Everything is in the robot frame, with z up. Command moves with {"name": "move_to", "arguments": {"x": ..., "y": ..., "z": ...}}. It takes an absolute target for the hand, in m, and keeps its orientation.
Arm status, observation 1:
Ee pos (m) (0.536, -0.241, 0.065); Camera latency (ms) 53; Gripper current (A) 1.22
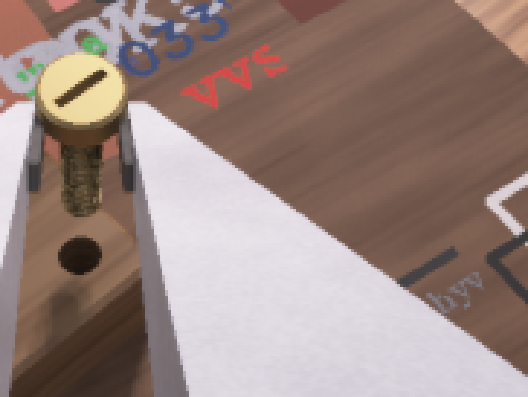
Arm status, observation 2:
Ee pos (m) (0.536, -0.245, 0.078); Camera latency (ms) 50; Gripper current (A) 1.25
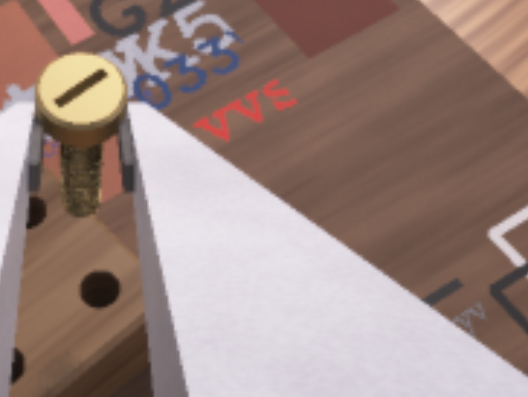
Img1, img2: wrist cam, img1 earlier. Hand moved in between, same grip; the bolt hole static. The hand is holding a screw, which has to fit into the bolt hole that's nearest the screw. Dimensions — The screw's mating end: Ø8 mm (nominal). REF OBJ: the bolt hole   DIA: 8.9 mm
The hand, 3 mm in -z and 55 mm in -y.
{"name": "move_to", "arguments": {"x": 0.536, "y": -0.300, "z": 0.075}}
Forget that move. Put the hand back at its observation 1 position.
{"name": "move_to", "arguments": {"x": 0.536, "y": -0.241, "z": 0.065}}
